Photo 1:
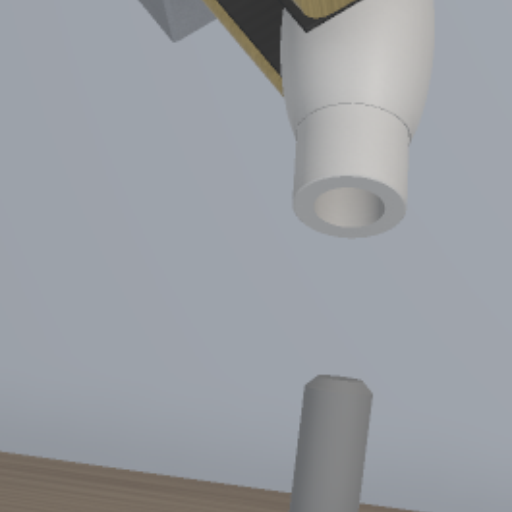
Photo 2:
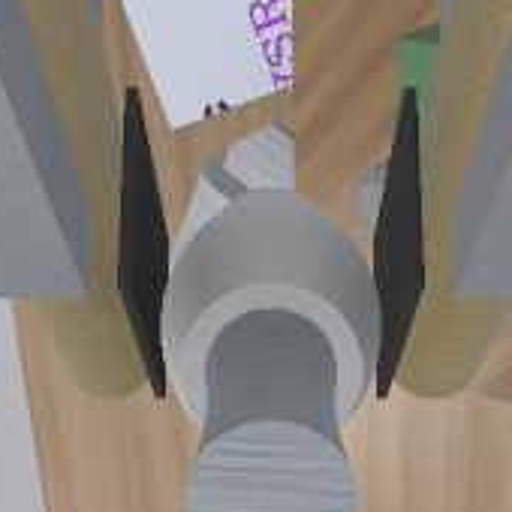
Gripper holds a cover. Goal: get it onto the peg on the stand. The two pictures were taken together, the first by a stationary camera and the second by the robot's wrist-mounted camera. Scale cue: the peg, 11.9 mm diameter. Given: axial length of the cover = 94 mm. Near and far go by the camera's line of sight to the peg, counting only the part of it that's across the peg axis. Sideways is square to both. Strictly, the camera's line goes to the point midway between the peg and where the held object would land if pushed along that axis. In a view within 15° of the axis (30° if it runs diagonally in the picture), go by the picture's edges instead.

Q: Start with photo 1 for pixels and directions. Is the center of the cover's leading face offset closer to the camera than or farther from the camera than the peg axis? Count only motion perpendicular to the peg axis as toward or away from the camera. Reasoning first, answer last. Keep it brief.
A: Photo 1: leading end at [349, 207], peg at [340, 378]
Photo 2: leading end at [271, 249], peg at [375, 204]
Let g be the gap along the axis, d the offset away from photo 1's camera, and s the offset to the right in photo 1
s ≈ -2.0 mm
In photo 1 it looks 29.4 mm out along the axis: 1.0 g + 0.09 d = 29.4
In photo 2 it looks 17.3 mm out along the axis: 0.58 g - 0.73 d + 0.36 s = 17.3
Solving: g = 29.5 mm, d = -1.2 mm
=> closer
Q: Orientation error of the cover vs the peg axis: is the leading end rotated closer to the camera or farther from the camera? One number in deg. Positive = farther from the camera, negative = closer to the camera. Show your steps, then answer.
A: If it were straight, the cover would be seen about 88° from end-on
It's seen about 124° from end-on
Its rear end leans 124 - 88 = 36° farther from the camera, so its leading end points closer to the camera
=> -36
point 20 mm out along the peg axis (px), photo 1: [354, 263]
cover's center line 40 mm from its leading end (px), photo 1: [358, 23]
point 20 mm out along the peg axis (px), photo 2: [312, 241]
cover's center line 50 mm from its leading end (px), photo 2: [271, 344]
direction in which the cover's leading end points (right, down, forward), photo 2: [0.00, -0.31, 0.95]
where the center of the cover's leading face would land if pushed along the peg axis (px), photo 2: [368, 193]
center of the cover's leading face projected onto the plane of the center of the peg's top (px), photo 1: [328, 377]
